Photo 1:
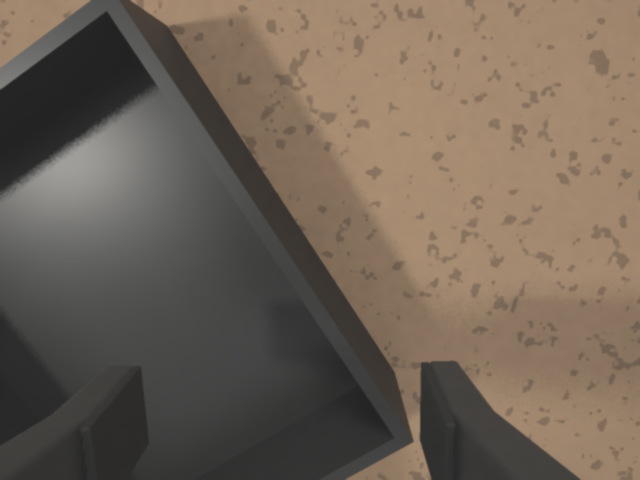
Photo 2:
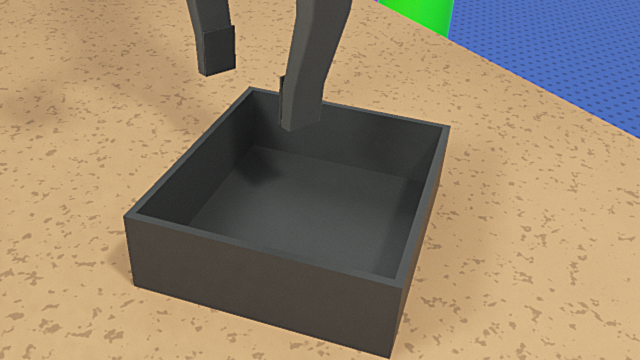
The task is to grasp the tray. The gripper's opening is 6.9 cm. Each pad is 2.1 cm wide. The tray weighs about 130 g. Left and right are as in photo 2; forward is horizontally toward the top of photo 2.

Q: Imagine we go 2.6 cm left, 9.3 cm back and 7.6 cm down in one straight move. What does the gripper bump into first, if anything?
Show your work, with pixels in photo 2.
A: Path of the gripper's tip: (255, 94) to (188, 309)
Height above the table: 5.8 cm to -1.8 cm
After 8.7 cm, a finger hits the tray at (248, 242).
Answer: The tray
